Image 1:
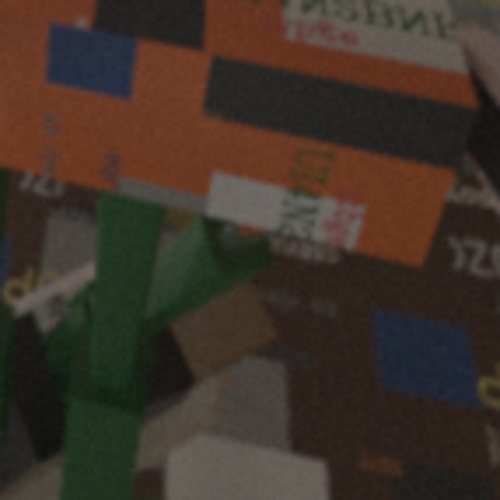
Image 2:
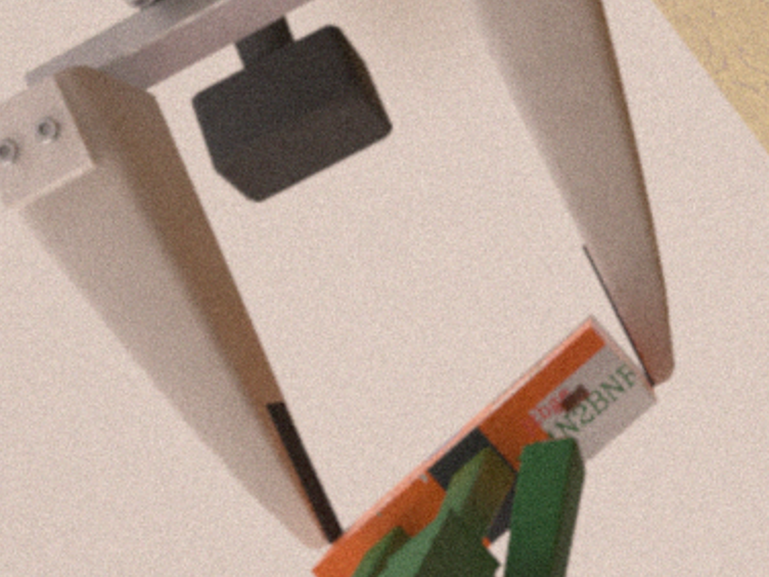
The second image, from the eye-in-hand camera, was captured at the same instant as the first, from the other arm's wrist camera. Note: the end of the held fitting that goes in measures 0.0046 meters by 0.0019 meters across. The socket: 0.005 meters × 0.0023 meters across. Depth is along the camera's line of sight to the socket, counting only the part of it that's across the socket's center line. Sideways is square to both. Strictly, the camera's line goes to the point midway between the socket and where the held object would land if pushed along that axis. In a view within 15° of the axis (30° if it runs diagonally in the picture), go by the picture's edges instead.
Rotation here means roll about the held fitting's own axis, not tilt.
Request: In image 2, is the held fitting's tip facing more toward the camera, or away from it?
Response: Away
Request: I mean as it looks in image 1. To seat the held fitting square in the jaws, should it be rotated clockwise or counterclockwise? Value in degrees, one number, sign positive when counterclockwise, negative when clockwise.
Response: 12
